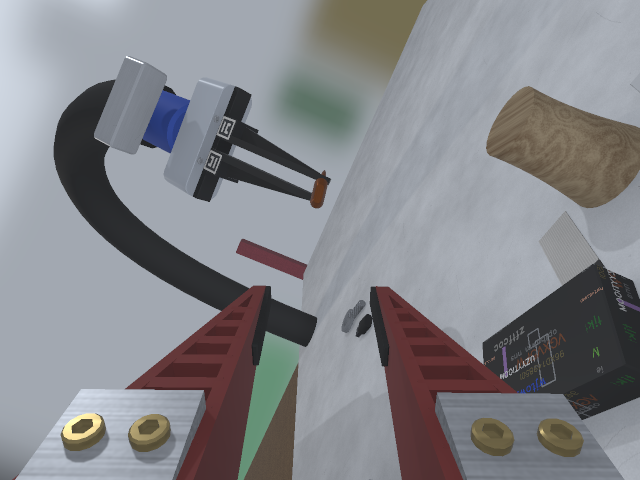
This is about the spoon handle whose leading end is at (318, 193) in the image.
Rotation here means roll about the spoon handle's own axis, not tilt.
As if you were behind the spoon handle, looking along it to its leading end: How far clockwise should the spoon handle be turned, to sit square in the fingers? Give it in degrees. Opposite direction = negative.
-9.5
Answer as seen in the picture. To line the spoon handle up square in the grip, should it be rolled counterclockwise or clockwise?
Clockwise
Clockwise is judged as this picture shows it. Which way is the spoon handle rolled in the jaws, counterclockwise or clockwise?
Counterclockwise
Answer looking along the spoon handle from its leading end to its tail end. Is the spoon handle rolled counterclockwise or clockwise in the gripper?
Counterclockwise
